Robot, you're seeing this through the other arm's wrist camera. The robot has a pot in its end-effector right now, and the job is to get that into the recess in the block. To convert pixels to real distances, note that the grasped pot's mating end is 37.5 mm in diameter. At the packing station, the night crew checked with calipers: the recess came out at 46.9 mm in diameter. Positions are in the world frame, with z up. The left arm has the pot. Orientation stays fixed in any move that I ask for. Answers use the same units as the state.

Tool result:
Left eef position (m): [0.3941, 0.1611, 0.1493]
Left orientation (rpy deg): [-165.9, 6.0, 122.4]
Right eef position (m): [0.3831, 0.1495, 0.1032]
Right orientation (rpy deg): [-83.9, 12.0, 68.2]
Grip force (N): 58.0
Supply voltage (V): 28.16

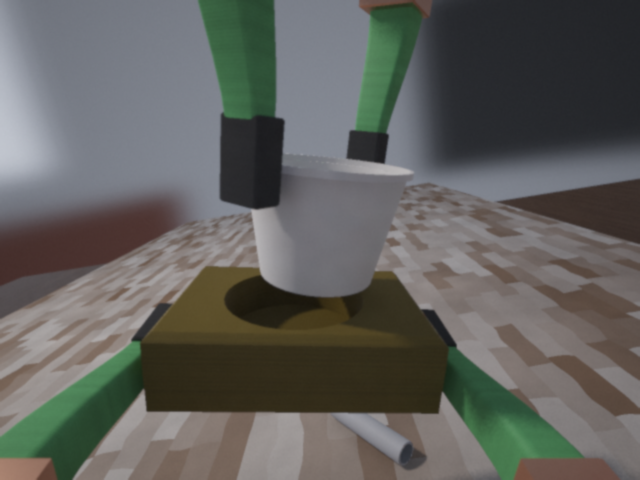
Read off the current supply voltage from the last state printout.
28.16 V
